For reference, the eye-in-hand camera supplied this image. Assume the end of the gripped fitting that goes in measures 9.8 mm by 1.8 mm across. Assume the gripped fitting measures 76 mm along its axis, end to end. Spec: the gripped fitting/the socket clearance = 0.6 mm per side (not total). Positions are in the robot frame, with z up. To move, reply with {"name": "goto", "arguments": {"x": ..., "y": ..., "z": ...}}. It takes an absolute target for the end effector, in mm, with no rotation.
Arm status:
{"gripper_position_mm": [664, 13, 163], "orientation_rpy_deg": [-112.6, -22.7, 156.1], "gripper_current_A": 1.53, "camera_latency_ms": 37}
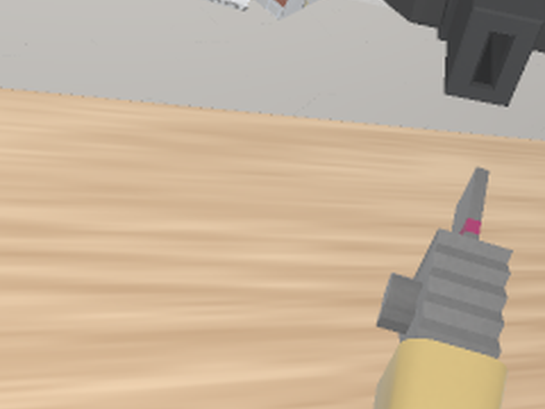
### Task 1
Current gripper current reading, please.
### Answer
1.53 A

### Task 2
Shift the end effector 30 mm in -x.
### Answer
{"name": "goto", "arguments": {"x": 634, "y": 13, "z": 163}}
